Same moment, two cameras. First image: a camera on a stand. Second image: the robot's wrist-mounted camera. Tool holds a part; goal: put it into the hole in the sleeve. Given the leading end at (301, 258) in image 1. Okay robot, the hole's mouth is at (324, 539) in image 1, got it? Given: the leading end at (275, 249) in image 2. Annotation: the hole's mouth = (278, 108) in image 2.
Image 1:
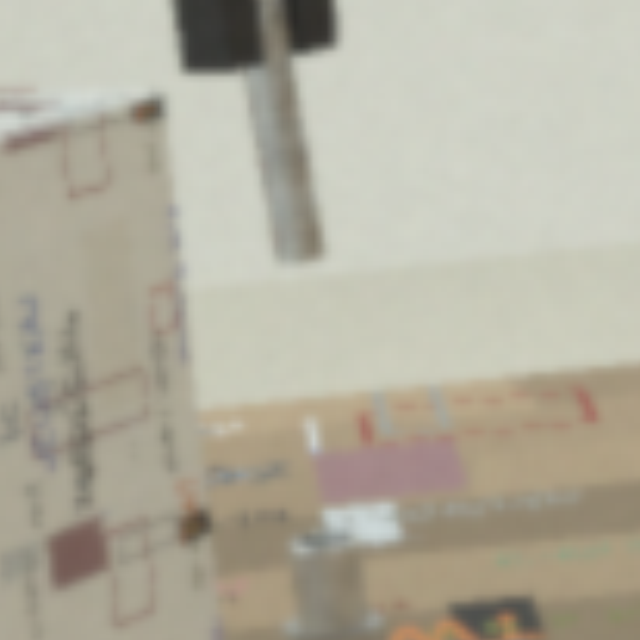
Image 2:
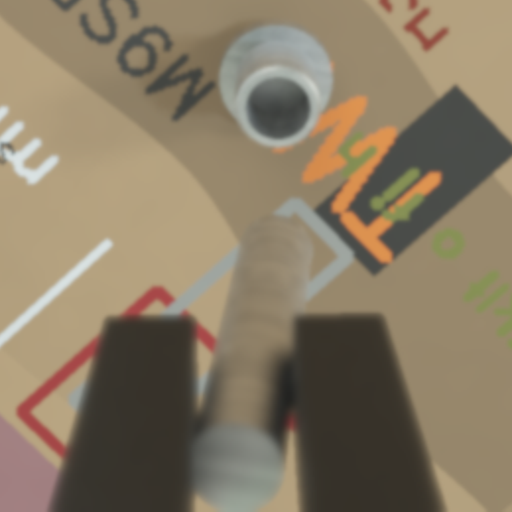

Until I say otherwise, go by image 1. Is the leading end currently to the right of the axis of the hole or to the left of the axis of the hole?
right

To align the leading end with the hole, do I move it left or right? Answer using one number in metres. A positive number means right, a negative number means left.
-0.0007

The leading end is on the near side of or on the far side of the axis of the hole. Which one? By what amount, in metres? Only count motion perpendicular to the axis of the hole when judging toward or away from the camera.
near side, 0.0022 m

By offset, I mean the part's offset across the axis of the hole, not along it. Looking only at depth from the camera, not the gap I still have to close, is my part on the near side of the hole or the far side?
It's on the near side.

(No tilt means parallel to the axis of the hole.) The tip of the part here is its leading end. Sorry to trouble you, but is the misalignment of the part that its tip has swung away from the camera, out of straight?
Yes

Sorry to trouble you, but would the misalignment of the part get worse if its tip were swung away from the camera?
Yes

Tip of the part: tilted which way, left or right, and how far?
4° to the right
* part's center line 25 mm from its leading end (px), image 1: (270, 84)
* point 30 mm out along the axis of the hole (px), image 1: (303, 331)
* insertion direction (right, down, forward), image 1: [0.09, 0.98, 0.16]
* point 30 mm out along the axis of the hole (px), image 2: (284, 192)
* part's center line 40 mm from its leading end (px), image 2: (241, 433)
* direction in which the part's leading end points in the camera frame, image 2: [0.10, -0.21, 0.97]
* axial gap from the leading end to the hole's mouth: 0.0409 m
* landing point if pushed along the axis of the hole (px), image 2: (268, 124)
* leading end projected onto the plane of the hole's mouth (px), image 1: (330, 542)
